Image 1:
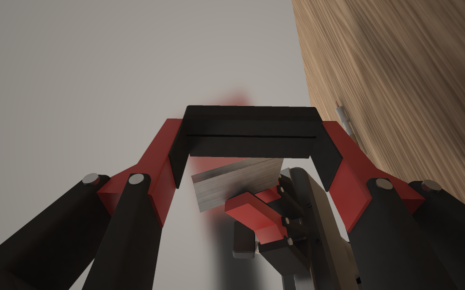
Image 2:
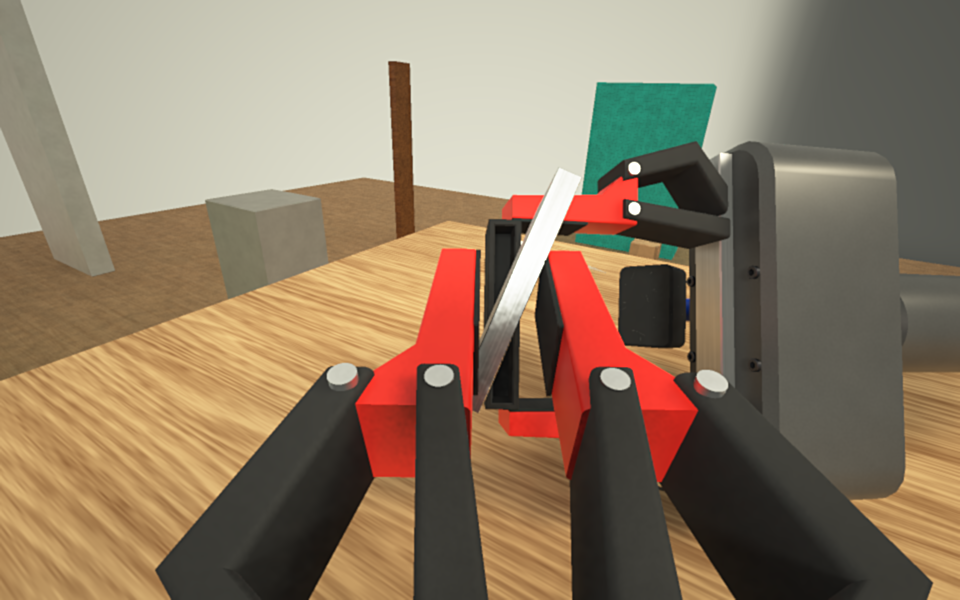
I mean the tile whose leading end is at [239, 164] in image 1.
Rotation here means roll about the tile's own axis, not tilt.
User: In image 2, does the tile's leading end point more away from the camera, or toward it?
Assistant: Away
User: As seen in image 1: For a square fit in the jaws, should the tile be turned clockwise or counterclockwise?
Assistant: Clockwise
